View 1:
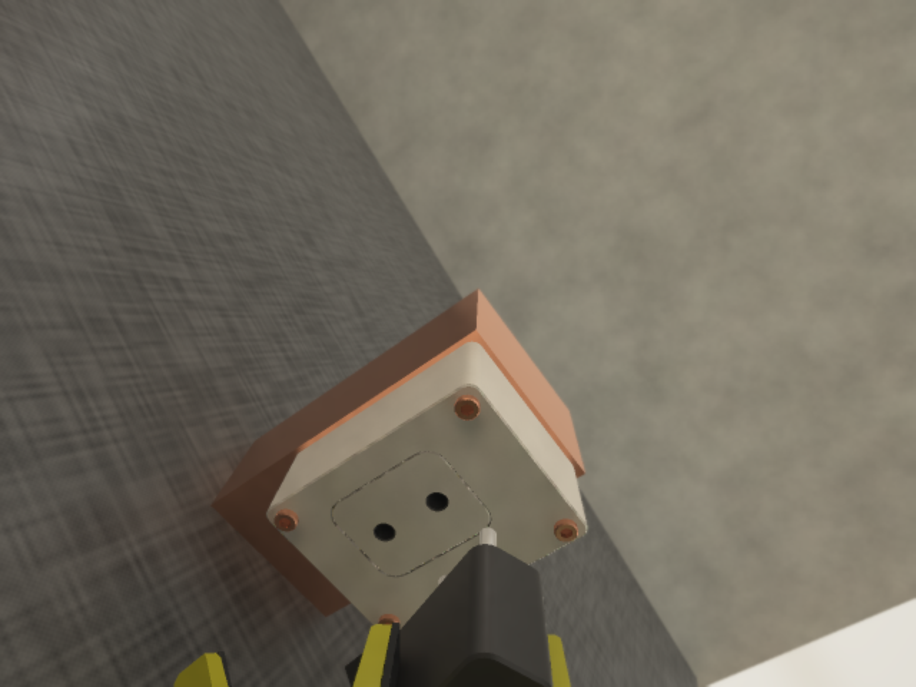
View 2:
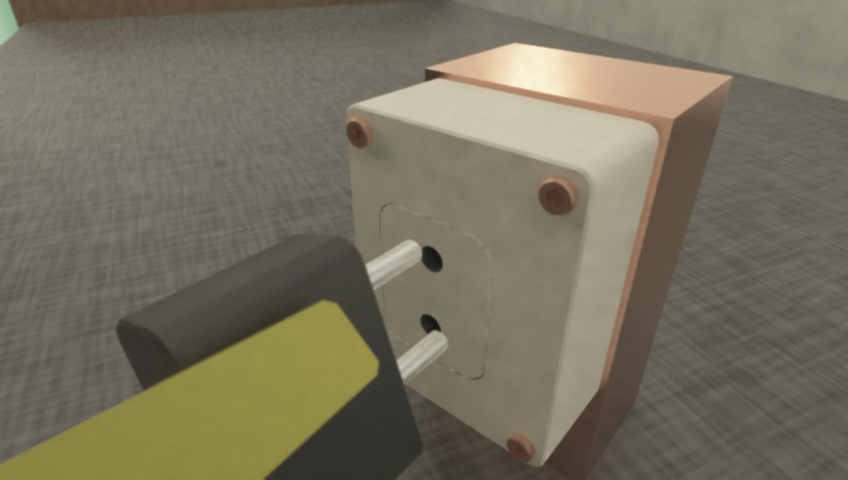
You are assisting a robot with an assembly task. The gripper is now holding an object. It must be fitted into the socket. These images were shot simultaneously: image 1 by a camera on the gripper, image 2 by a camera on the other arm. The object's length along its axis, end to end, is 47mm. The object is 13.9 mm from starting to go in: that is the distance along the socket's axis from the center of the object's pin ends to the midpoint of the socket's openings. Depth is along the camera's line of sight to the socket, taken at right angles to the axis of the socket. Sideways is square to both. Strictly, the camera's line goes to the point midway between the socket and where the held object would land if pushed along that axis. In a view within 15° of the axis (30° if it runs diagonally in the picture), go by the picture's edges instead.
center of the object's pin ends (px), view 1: (467, 556)
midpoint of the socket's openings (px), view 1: (410, 517)
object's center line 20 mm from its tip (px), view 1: (464, 618)
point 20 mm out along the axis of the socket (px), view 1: (400, 568)
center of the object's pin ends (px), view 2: (428, 295)
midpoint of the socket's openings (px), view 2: (430, 293)
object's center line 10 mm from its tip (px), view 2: (391, 321)
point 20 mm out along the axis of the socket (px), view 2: (368, 338)
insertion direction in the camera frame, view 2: [0.65, -0.39, 0.66]
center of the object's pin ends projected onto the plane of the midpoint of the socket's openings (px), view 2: (471, 264)
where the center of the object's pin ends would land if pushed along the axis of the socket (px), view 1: (468, 522)
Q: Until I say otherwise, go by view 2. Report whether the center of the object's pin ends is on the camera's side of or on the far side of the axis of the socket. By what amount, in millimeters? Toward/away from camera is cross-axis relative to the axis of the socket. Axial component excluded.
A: 17 mm to the camera's side
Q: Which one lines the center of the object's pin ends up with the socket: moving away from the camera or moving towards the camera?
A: away
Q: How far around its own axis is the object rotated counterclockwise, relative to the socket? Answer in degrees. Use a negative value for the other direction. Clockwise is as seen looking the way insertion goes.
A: 20
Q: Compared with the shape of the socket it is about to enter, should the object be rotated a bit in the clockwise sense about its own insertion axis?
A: Yes
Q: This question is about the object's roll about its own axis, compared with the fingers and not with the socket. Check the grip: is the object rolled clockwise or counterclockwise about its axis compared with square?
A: clockwise
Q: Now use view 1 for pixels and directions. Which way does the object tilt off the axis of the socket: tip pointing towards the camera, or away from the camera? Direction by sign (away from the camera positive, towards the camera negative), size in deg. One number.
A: 0
